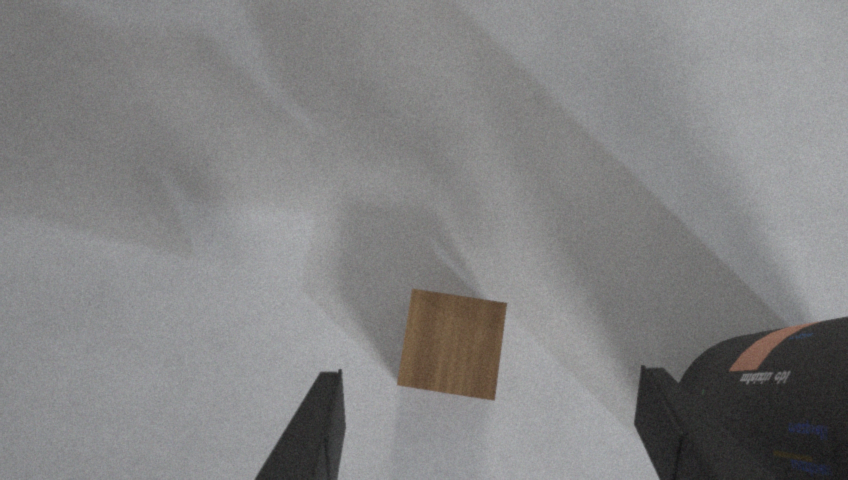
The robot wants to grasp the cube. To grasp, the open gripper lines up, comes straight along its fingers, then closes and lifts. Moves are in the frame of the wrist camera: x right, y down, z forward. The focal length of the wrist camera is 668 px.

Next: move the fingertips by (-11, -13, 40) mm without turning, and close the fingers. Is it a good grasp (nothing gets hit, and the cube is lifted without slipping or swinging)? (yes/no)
yes

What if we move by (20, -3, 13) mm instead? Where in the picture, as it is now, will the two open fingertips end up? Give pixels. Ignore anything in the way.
(422, 374) and (694, 371)

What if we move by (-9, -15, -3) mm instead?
(306, 339) and (604, 336)

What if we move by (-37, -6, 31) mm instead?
(233, 353) and (480, 350)
